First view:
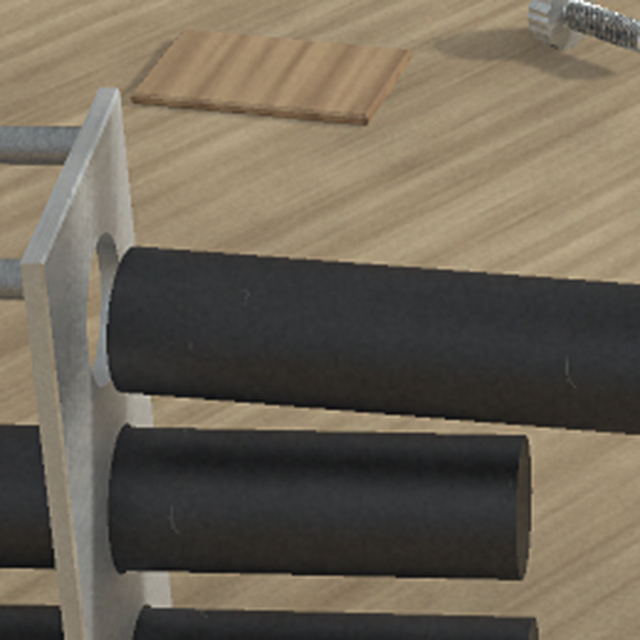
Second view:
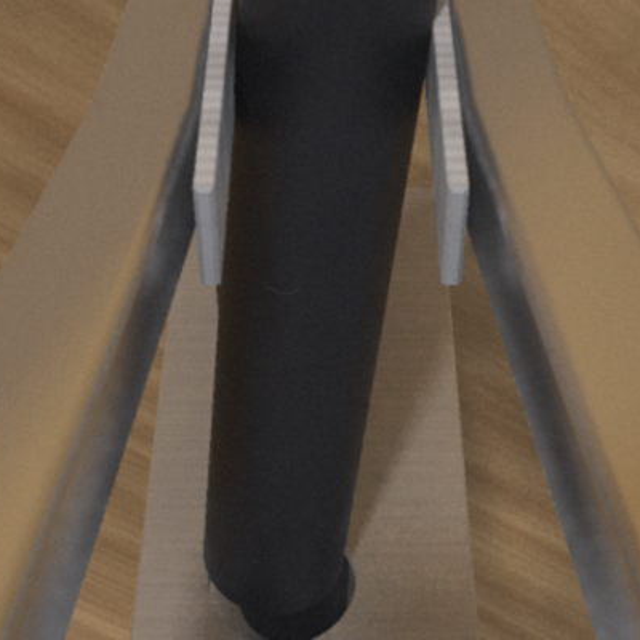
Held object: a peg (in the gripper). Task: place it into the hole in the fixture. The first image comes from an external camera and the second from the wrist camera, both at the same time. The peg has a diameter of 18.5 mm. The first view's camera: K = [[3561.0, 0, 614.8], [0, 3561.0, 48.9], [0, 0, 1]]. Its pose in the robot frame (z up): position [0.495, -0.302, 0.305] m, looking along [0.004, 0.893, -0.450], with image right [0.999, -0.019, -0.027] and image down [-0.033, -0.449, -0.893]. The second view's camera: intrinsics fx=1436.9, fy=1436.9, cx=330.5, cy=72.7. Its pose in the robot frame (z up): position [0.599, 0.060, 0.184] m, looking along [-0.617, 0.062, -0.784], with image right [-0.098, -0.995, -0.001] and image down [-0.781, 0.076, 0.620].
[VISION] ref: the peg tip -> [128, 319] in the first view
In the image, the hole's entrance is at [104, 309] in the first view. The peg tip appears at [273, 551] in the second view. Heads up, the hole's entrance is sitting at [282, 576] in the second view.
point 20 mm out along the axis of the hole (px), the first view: [262, 312]
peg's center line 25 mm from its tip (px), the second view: [287, 429]
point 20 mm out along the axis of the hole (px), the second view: [278, 484]
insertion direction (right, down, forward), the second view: [0.00, 0.78, 0.62]
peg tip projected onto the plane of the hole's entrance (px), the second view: [274, 562]
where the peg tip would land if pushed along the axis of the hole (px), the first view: [107, 319]

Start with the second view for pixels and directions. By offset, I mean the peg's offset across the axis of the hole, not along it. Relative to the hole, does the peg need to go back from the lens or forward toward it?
Forward toward the lens, 2.2 mm.

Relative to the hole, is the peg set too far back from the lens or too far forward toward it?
Too far back from the lens, 2.2 mm.

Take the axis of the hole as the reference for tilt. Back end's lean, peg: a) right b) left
a

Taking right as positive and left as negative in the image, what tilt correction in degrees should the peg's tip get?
5°

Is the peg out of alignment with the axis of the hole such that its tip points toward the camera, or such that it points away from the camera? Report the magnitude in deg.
0°
